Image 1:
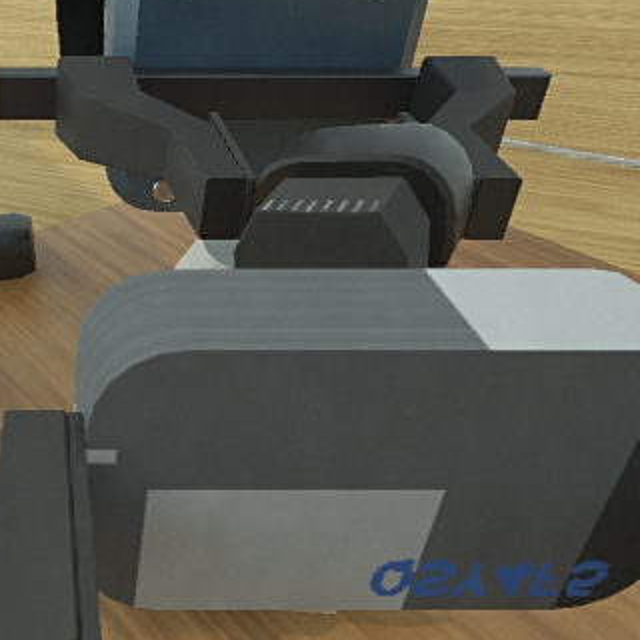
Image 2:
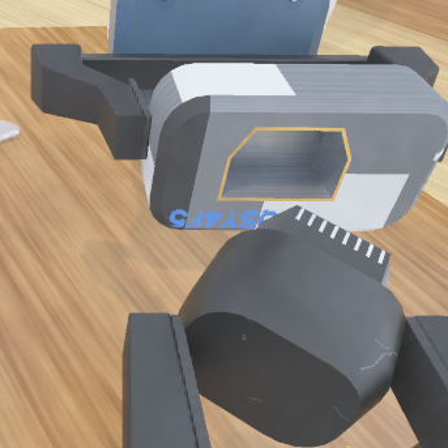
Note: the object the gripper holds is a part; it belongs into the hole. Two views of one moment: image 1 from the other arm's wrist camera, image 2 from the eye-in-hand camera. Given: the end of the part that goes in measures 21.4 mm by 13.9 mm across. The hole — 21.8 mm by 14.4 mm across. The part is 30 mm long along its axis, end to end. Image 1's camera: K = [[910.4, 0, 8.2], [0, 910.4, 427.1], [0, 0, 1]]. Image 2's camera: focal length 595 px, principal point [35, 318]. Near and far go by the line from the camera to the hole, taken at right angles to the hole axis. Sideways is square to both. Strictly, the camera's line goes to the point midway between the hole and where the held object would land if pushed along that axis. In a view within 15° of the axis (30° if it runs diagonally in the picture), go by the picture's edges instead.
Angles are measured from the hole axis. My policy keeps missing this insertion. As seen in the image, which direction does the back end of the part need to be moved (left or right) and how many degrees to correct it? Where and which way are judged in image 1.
Left, 26 degrees

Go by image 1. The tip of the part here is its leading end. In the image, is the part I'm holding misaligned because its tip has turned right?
No

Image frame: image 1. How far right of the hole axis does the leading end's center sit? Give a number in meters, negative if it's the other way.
+0.0012

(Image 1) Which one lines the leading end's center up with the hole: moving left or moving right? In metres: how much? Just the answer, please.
left, 0.0012 m

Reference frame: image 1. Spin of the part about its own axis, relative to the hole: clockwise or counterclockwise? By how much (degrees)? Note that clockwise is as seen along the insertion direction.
clockwise, 13 degrees

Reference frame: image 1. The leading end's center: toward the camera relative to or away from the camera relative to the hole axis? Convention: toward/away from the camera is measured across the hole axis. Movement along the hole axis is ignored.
away

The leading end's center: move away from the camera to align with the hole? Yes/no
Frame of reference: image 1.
no

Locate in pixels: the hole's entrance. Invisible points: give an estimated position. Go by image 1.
[366, 374]

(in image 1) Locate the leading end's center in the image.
[315, 265]

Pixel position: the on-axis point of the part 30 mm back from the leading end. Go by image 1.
[377, 180]

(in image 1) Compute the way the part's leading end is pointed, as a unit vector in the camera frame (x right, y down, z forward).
[-0.53, 0.53, -0.66]

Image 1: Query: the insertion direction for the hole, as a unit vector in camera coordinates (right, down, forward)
[0.00, 0.59, -0.81]

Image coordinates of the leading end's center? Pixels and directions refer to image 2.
[317, 260]

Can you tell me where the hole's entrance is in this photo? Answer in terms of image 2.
[287, 165]

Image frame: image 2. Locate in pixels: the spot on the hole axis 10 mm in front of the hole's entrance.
[303, 195]

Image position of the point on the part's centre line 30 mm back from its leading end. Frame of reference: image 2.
[260, 380]

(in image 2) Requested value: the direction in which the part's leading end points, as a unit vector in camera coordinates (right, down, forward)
[0.54, -0.57, 0.62]

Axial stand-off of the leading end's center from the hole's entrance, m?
0.0267 m

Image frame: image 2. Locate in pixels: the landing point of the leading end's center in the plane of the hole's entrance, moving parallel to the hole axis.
[272, 171]

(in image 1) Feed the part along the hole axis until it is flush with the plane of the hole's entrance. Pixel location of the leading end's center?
[387, 384]
